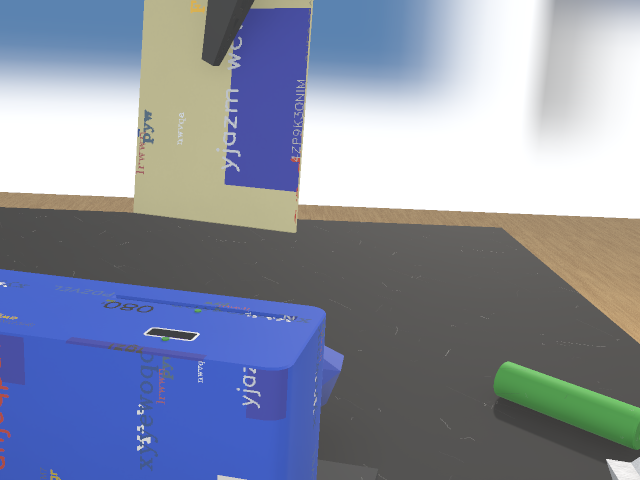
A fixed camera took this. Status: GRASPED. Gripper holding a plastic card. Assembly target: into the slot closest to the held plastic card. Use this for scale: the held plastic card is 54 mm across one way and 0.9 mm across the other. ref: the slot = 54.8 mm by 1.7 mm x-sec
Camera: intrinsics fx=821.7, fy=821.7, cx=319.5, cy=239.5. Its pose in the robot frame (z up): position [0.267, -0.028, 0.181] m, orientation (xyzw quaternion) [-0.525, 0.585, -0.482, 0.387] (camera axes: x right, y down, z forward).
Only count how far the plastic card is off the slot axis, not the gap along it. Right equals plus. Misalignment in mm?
2 mm
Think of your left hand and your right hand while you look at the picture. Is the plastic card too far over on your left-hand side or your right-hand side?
It's too far over on the right-hand side.
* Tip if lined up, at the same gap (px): (204, 221)
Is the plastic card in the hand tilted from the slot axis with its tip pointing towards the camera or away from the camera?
Towards
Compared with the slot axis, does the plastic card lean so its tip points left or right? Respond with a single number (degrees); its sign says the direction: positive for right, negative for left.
-2
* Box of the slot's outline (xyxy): [116, 295, 292, 318]
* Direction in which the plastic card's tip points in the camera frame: [-0.08, 0.99, 0.11]
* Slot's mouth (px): (203, 307)
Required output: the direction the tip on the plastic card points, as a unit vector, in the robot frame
[-0.12, 0.04, -0.99]
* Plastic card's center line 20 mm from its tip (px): (215, 151)
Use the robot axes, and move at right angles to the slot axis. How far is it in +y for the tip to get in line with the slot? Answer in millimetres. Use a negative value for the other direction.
2
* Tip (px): (210, 222)
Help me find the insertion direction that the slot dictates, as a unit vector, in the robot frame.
[0.00, 0.00, -1.00]
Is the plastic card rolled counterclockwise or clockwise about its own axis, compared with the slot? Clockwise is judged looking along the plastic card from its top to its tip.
Clockwise
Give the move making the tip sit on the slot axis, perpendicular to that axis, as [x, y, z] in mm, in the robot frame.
[0.6, 1.7, 0.0]
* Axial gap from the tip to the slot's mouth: 25 mm
